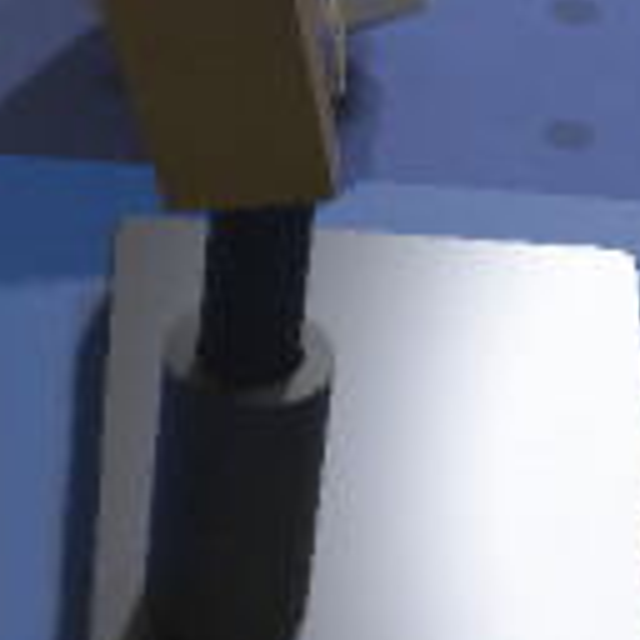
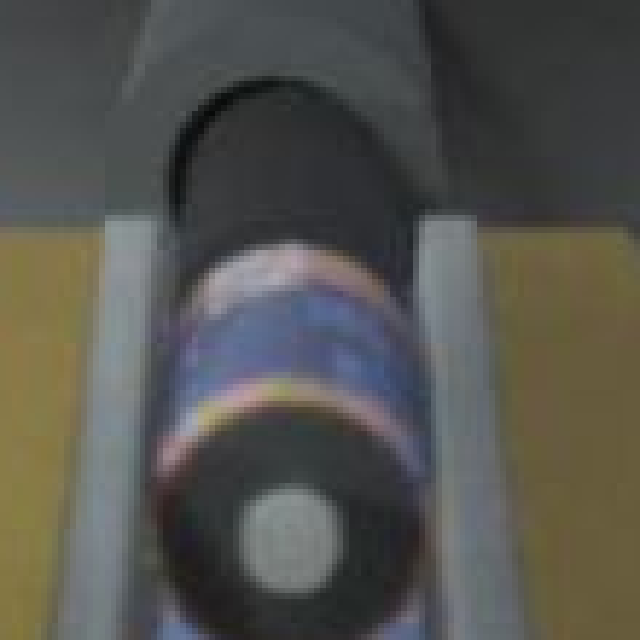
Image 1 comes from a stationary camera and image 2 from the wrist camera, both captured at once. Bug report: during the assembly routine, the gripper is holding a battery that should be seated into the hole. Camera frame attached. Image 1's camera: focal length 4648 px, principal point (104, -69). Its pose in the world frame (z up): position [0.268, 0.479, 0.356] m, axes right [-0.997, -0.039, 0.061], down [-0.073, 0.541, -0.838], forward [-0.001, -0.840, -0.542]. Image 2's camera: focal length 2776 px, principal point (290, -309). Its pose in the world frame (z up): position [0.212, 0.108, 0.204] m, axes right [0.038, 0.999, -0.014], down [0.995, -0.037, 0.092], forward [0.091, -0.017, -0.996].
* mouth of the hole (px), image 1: (249, 351)
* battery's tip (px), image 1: (248, 355)
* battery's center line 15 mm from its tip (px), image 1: (259, 237)
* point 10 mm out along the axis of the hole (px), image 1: (257, 273)
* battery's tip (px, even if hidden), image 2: (290, 187)
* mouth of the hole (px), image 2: (274, 183)
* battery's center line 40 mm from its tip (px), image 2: (290, 488)
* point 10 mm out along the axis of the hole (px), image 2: (270, 240)
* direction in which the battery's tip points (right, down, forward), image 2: [0.00, -0.10, 1.00]
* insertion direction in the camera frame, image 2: [0.01, -0.09, 1.00]
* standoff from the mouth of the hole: 0.2 mm
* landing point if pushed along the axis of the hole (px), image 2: (290, 186)
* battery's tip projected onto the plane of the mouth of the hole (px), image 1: (248, 356)
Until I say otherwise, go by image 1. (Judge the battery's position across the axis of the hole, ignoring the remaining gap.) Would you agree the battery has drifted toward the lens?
Yes
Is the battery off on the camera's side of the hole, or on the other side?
the camera's side
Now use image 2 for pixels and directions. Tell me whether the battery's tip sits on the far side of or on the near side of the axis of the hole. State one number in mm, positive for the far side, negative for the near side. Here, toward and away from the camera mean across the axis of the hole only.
0.1
